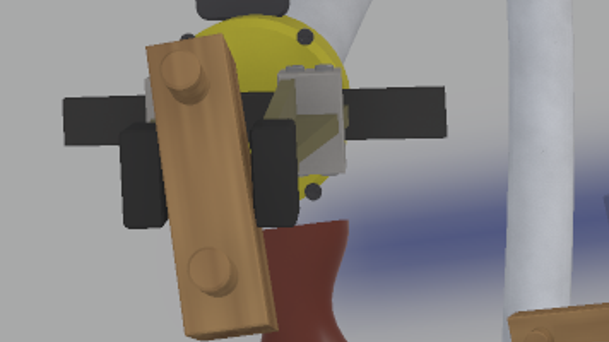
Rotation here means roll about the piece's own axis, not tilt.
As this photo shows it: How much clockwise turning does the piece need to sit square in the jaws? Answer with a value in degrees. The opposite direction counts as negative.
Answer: 8
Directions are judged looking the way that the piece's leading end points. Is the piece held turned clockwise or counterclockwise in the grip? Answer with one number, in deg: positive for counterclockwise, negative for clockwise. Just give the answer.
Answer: -8
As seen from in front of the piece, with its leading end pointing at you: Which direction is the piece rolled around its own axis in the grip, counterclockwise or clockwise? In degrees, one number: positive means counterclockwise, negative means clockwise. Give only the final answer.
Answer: 8
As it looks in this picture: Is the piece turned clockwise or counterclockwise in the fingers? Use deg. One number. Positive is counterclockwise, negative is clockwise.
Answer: 8
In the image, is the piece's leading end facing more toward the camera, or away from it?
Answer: toward
